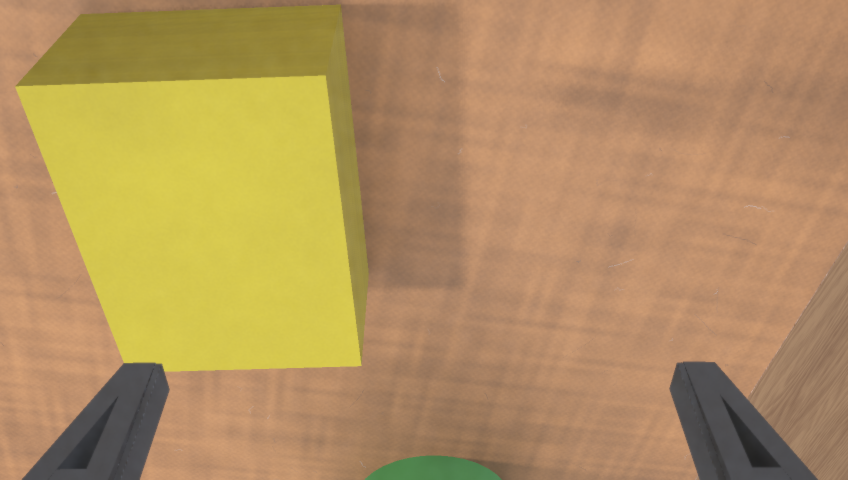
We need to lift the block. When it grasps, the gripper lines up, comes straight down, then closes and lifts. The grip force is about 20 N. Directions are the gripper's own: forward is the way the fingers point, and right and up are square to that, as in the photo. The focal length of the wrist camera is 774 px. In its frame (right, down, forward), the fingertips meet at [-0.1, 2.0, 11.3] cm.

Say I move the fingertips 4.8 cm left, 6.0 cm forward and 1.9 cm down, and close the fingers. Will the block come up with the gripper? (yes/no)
yes

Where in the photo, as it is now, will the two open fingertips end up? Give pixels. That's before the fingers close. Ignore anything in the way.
[38, 230] and [371, 230]

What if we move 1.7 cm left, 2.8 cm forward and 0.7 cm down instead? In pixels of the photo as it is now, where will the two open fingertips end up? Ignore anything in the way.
[117, 285] and [530, 284]

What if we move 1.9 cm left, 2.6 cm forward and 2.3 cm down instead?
[126, 356] and [513, 355]

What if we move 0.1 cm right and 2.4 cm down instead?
[199, 476] and [646, 475]

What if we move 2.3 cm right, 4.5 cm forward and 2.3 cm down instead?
[352, 287] and [703, 287]
